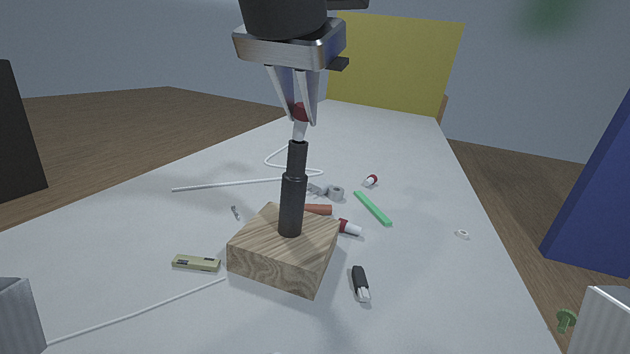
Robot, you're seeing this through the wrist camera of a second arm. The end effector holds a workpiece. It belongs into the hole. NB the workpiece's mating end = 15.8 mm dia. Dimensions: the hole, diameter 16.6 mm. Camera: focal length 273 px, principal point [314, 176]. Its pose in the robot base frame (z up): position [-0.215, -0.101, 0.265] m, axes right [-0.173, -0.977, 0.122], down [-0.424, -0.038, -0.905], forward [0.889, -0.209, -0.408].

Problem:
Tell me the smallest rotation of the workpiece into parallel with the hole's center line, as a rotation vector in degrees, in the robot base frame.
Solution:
[-5, 10, 0]
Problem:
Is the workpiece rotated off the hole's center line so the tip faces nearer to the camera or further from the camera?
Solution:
Further
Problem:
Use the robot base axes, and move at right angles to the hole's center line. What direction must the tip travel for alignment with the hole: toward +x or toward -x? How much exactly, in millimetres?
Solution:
Hard to tell from this view: probably between 14.0 mm -x and 1.0 mm +x. I'd look again from closer, or from another side.
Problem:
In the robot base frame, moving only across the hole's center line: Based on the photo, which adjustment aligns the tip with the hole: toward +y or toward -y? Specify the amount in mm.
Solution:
-y, 1.2 mm
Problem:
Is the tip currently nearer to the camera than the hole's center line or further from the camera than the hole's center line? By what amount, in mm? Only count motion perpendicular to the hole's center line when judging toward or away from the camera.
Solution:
Hard to tell from this view: somewhere between 3.0 mm nearer and 13.0 mm further. A closer look or another angle would help.
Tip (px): [297, 138]
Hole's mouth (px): [298, 142]
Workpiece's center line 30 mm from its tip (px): [302, 114]
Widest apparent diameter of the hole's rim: 14 px
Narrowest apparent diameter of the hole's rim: 4 px
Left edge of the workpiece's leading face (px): [291, 137]
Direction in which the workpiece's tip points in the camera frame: [-0.23, 0.81, 0.54]
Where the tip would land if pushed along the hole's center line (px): [297, 141]
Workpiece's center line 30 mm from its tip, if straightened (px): [300, 112]
